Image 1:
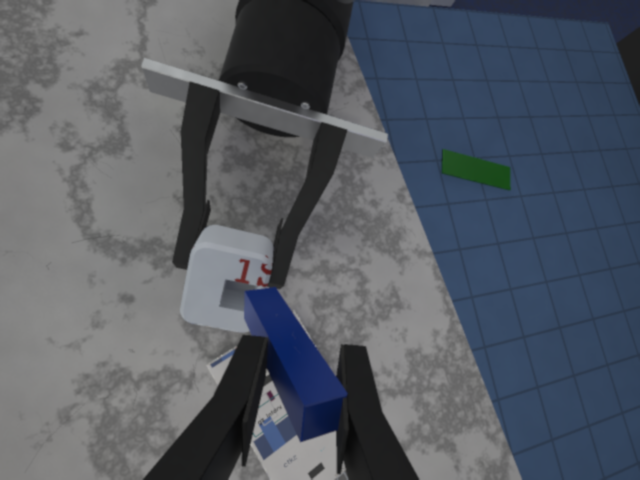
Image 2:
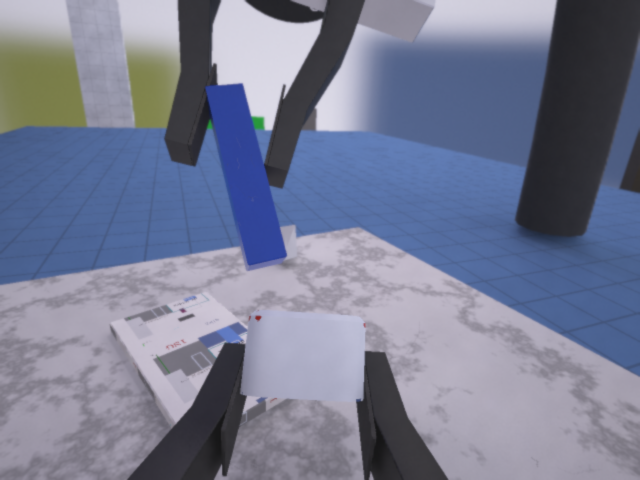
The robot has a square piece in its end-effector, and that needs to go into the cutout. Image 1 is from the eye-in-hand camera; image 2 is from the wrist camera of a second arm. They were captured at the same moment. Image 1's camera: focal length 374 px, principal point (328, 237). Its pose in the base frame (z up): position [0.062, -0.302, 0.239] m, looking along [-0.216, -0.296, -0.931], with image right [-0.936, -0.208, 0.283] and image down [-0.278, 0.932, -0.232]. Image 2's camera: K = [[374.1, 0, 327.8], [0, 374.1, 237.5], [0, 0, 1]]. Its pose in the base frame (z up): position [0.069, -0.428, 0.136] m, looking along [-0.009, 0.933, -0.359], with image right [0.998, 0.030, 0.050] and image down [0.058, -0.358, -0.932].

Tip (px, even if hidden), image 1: (259, 302)
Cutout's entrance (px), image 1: (238, 296)
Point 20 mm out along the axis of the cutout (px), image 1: (232, 322)
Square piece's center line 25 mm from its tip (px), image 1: (279, 337)
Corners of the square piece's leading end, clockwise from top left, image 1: (245, 291), (274, 287), (272, 312), (244, 316)
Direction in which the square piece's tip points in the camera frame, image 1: [-0.43, -0.35, 0.83]
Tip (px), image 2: (266, 264)
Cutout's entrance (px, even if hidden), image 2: (289, 316)
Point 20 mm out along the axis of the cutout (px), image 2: (294, 259)
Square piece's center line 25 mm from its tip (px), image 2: (248, 194)
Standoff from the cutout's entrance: 15.7 mm
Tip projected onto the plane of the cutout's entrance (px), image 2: (261, 312)
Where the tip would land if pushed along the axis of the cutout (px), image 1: (261, 283)
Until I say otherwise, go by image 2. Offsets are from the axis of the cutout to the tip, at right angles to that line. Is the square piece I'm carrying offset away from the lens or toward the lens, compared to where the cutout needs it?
It's offset toward the lens.
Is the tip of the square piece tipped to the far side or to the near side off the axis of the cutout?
Far side
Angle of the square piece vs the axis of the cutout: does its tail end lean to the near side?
Yes
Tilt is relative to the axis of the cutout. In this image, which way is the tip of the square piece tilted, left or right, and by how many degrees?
Right, 19 degrees
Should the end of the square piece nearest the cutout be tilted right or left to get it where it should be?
left
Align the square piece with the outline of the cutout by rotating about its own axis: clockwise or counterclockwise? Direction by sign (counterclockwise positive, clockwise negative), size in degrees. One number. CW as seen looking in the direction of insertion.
-11
